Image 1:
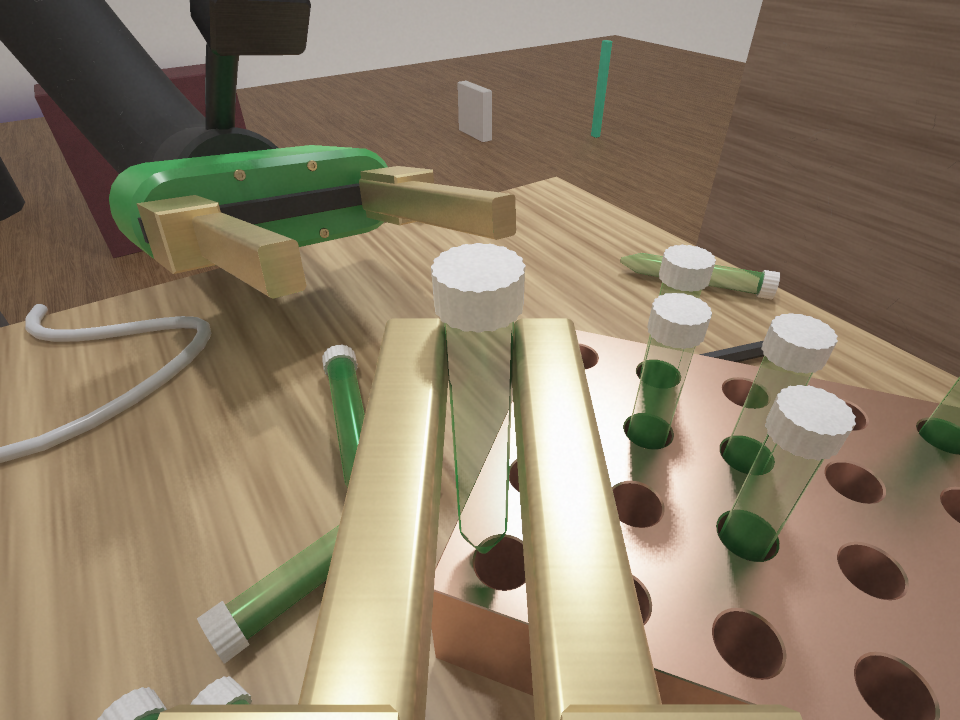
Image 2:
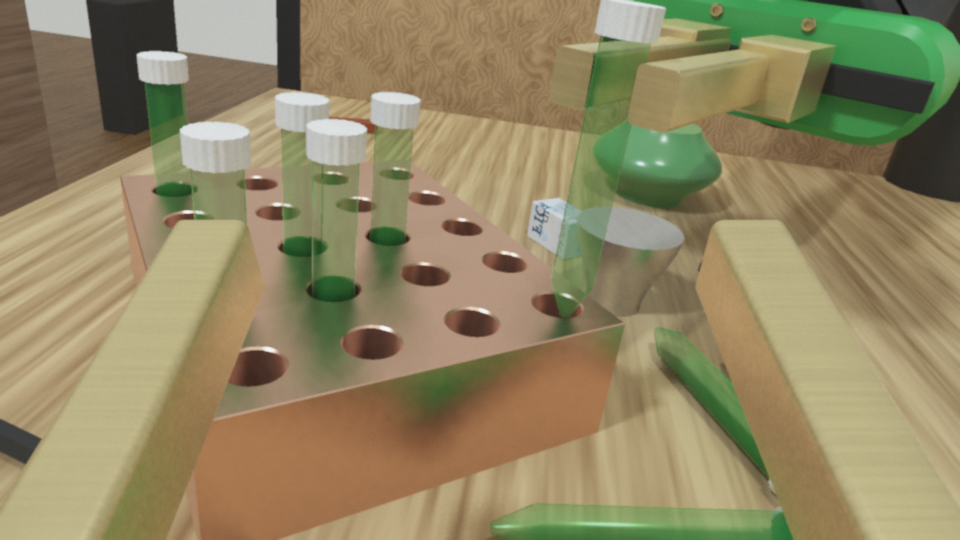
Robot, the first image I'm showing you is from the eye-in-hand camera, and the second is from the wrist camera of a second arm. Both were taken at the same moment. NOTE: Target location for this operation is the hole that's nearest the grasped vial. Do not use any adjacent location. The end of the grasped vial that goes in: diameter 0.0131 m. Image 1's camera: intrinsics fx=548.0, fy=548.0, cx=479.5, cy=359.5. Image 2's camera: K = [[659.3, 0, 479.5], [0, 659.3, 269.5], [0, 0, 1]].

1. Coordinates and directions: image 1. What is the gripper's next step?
Shift the grasped vial 0.0055 m right and 0.0037 m toward the camera. Then slide it straight in.
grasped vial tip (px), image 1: [483, 548]
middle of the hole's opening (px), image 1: [503, 561]
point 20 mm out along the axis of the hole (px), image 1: [504, 519]
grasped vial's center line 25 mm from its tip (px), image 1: [482, 495]
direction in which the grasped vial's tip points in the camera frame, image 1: [0.01, 0.76, 0.65]
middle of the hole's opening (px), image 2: [557, 304]
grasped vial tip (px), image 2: [564, 314]
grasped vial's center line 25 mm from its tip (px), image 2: [580, 242]
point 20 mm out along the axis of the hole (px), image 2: [568, 248]
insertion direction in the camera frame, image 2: [-0.12, 0.89, 0.45]
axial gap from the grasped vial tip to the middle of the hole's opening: 0.0002 m
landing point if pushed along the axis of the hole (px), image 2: [564, 315]
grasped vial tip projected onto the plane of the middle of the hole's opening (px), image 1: [483, 548]

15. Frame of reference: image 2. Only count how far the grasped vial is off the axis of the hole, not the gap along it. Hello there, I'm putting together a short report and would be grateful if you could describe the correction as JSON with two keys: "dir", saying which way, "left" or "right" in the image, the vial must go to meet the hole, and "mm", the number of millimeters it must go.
{"dir": "left", "mm": 3.0}

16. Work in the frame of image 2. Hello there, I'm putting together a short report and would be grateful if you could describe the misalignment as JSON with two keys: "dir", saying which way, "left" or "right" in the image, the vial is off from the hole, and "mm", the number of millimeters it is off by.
{"dir": "right", "mm": 3.0}

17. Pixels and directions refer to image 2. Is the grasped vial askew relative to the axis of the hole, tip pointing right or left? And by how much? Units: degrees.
left, 0.8°
